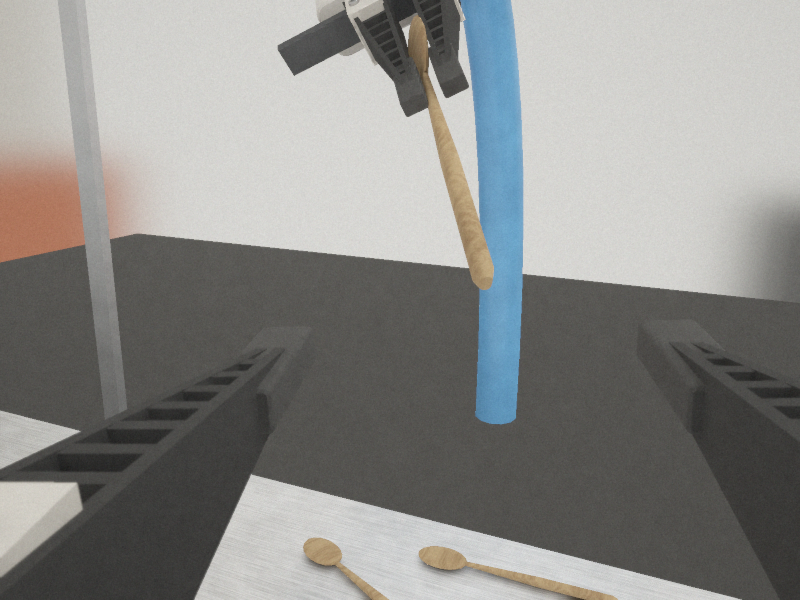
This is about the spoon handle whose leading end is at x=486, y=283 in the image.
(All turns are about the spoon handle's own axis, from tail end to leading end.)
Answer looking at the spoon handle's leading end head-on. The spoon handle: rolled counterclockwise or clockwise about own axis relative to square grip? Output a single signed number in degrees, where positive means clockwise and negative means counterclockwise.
+30

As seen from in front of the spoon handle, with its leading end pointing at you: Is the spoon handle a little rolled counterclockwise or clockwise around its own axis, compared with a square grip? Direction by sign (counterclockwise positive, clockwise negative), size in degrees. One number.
-30
